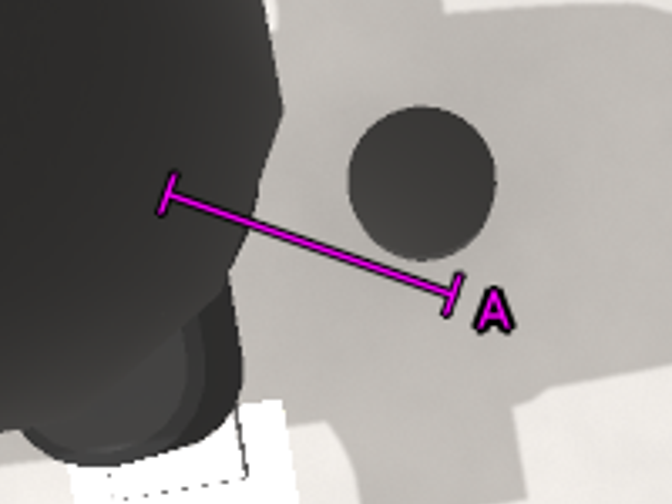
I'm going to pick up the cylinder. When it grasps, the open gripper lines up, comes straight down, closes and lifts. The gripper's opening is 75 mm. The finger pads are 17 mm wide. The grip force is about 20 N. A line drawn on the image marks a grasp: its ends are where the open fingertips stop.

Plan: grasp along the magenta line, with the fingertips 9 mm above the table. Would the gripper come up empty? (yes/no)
yes
